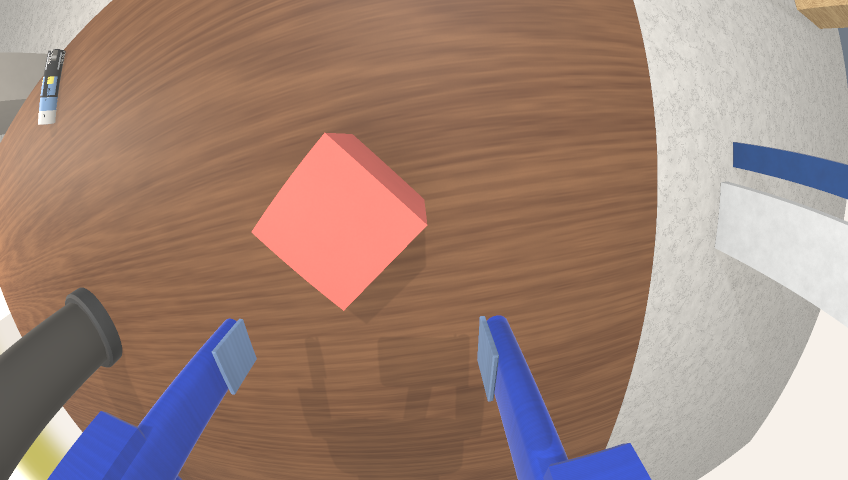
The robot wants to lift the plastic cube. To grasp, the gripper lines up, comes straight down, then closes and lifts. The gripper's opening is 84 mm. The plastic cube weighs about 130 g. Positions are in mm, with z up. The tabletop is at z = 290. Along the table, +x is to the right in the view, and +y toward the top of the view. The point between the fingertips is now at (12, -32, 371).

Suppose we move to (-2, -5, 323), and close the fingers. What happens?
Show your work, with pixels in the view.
Open fingertips: (259, 234) and (432, 225)
Their height above the table: 33 mm
Way in: clear.
The fingers overlap it by 20 mm from their tips.
Width at the pads: 73 mm
Once gripped, the pads press on it head-on.
Weight: about 130 g
Center of mass: (346, 212), 6 mm horizontally from the middle of where it's gripped
The pads can hold that.
Answer: It's held firmly, and lifts cleanly.
